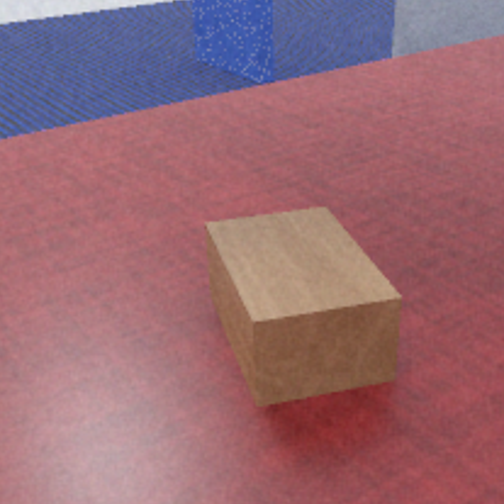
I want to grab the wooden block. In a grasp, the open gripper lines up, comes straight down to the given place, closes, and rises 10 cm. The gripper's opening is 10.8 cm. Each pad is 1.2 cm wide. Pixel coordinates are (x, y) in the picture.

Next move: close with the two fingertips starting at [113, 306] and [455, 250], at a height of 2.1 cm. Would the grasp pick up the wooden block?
Yes.
